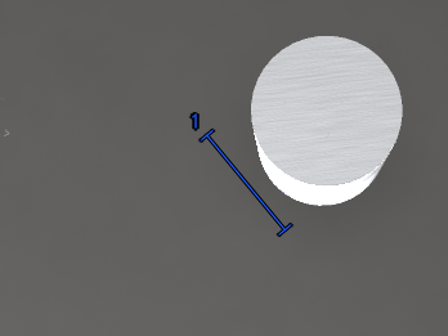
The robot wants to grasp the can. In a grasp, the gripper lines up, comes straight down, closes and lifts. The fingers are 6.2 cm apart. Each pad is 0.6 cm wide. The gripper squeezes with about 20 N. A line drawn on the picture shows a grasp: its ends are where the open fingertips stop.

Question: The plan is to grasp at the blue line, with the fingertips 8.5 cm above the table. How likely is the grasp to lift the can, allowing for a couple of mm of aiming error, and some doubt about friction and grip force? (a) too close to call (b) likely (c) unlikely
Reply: c
